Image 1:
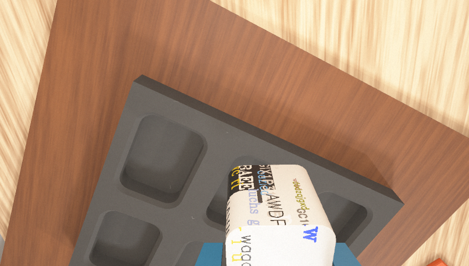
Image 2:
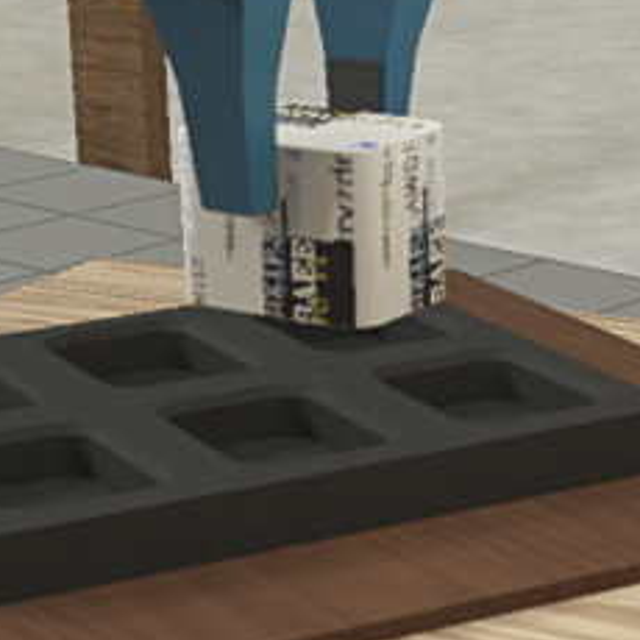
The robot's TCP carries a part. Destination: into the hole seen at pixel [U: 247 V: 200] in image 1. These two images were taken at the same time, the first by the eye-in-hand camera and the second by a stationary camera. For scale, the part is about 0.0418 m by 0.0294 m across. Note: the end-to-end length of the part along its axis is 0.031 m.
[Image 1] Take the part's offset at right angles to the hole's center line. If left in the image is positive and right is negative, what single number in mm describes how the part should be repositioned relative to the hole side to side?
+8 mm
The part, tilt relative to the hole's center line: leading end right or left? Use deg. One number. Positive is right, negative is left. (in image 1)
-0.4
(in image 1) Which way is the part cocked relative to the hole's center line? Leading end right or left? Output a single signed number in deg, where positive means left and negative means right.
0.4
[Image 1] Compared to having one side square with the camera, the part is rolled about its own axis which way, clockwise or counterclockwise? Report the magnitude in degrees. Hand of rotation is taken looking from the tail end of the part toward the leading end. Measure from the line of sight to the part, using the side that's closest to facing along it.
8.9 degrees clockwise
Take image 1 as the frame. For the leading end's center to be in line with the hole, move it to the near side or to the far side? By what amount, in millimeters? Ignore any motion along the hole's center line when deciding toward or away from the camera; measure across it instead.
15 mm to the far side
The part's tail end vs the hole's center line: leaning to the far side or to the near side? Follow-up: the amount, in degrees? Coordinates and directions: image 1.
0.3 degrees to the near side
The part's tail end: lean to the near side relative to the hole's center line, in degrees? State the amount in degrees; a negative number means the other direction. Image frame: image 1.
0.3
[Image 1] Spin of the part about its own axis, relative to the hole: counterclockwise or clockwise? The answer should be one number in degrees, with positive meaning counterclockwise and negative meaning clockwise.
27.2
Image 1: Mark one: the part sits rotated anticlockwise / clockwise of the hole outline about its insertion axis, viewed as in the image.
anticlockwise
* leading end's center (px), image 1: [266, 212]
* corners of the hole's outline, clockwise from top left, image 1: [238, 153], [295, 178], [254, 240], [201, 219]
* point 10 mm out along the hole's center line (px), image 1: [247, 213]
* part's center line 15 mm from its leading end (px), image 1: [271, 241]
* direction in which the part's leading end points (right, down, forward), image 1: [0.00, -0.40, 0.92]
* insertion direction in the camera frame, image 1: [0.00, -0.41, 0.91]
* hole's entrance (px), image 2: [277, 422]
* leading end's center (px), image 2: [316, 296]
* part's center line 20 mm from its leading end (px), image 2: [312, 188]
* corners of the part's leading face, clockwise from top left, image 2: [173, 300], [272, 264], [458, 293], [364, 331]
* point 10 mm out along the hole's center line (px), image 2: [274, 370]
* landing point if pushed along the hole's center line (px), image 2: [322, 443]
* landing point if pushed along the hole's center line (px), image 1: [261, 173]
